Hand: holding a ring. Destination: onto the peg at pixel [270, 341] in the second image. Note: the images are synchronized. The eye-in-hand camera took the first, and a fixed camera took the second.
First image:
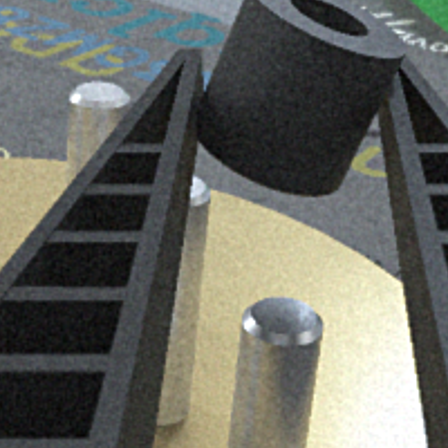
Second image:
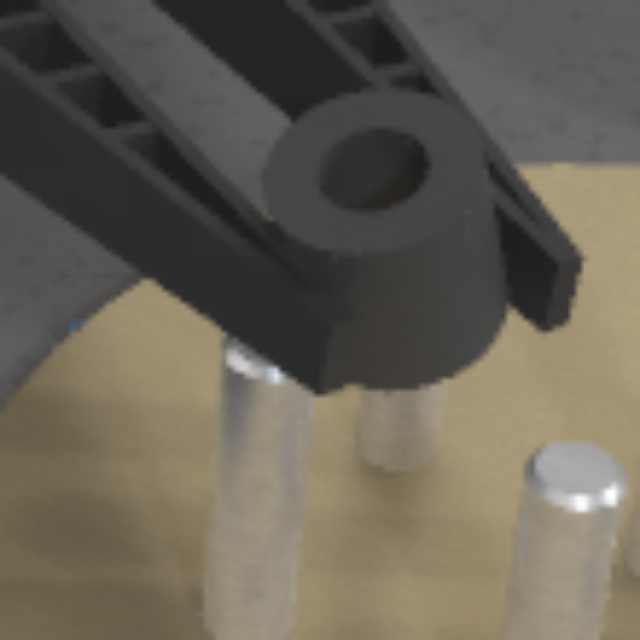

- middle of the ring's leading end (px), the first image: [266, 152]
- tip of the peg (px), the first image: [283, 315]
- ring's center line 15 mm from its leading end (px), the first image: [318, 38]
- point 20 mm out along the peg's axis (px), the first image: [305, 149]
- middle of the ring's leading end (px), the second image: [402, 309]
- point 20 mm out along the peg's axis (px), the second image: [285, 165]
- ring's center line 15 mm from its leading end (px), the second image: [377, 193]
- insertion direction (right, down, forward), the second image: [-0.06, 0.80, 0.59]
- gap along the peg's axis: 12.4 mm
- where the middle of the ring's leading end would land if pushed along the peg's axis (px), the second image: [390, 418]
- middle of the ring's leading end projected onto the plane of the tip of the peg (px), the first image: [255, 246]

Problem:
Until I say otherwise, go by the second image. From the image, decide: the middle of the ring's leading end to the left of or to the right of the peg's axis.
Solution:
right

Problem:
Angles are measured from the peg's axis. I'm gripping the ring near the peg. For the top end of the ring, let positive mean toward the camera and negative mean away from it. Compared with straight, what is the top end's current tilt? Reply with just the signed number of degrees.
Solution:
11

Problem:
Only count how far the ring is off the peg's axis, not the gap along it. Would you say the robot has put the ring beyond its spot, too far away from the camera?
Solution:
No

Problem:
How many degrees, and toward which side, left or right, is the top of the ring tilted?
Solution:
12 degrees, left

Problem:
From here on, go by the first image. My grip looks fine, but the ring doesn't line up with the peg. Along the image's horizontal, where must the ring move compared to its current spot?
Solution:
To the right of it.

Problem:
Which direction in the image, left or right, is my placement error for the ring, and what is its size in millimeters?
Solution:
Left, 4.1 mm
